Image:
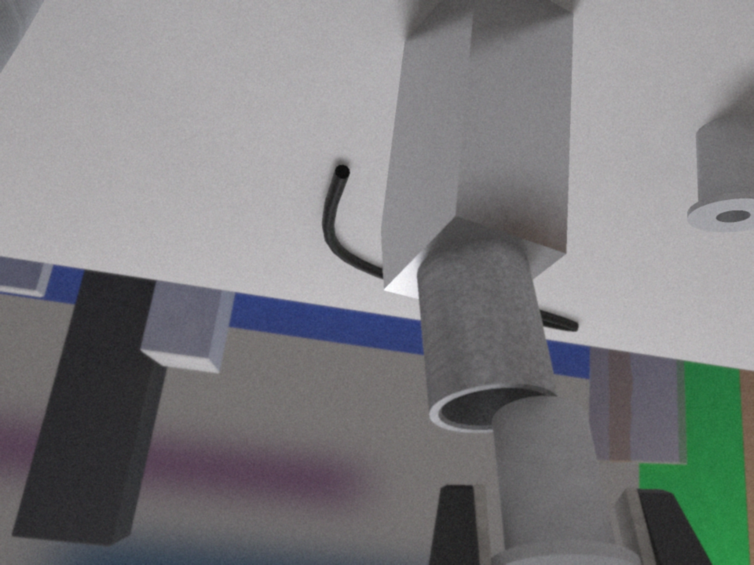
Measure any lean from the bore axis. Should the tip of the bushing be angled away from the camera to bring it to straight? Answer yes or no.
no

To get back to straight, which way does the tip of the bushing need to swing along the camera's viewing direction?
Toward the camera

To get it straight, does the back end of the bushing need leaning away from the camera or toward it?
Away from the camera

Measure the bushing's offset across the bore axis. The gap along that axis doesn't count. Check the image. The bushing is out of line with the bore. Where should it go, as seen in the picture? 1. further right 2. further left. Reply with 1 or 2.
2

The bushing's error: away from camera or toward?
Away from the camera.

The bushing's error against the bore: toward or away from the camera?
Away

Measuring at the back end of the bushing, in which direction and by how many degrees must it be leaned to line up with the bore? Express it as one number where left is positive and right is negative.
-2°
